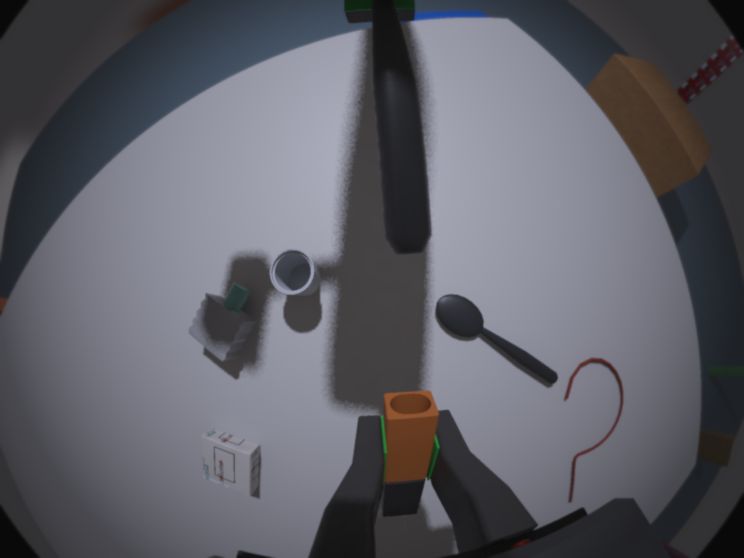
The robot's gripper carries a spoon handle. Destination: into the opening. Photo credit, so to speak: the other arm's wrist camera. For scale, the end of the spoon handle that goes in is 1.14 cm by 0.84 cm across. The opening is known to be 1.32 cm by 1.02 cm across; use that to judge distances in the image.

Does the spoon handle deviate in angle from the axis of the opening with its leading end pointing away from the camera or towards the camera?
towards
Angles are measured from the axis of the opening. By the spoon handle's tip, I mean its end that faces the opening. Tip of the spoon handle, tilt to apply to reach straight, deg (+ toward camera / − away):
-3°
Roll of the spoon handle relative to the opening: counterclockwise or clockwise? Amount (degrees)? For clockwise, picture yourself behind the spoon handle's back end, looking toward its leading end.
counterclockwise, 11 deg
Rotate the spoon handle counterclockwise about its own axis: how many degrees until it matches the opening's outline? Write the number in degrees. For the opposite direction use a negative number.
-11
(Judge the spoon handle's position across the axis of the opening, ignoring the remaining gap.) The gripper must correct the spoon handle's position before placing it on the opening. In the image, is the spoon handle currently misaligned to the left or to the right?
To the left
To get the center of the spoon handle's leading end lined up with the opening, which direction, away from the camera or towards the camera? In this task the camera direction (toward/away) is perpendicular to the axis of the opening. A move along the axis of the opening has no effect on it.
away
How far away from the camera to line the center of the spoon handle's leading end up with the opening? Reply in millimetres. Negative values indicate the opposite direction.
4.1
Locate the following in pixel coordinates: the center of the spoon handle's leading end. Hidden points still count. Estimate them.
[409, 252]
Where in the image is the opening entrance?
[410, 403]
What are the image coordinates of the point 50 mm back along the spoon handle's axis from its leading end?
[392, 65]
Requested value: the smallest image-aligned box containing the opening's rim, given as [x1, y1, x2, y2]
[389, 393, 431, 414]
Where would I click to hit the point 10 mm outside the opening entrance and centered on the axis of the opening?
[412, 378]
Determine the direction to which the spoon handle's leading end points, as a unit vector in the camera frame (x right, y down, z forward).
[0.07, 0.99, 0.15]
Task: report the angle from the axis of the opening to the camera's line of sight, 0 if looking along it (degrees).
50 deg
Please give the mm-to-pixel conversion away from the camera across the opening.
2.0
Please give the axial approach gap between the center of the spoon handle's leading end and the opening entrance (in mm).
48.1 mm
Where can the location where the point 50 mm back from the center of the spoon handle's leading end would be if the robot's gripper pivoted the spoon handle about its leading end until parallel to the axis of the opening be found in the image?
[405, 59]
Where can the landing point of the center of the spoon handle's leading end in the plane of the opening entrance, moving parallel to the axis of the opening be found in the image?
[402, 411]
